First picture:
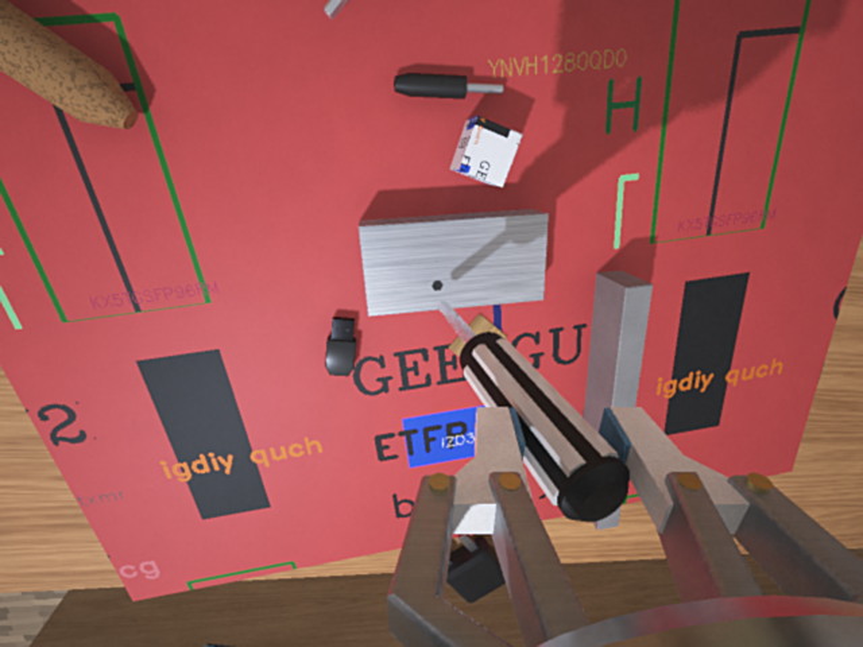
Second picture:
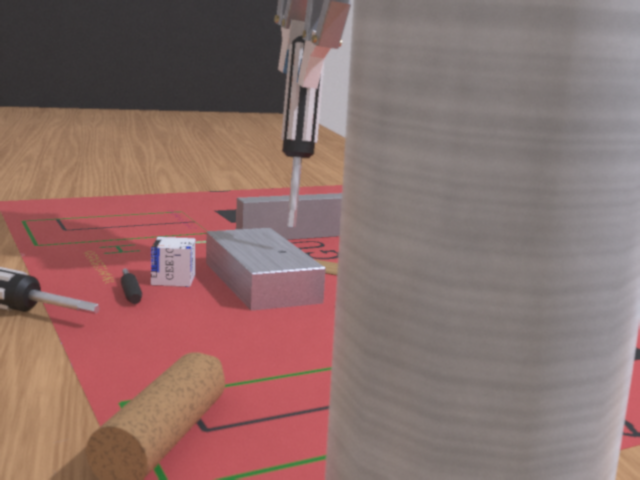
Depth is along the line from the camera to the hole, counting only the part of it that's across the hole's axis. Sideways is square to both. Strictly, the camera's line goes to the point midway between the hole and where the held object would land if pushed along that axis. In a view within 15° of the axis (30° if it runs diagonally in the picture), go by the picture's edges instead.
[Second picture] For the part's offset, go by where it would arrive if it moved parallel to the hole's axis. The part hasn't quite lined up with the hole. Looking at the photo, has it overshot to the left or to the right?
It has overshot to the right.

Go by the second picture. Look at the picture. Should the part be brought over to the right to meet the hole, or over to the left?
left

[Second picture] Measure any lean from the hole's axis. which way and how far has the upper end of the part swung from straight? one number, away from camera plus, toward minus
+12.0°

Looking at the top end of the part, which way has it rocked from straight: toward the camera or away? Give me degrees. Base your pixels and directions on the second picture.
Away from the camera, 12.0°

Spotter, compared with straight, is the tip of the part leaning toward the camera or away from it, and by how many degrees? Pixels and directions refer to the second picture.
Toward the camera, 12.0°

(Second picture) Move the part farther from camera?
No

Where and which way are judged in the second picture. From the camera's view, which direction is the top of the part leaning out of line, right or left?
Right
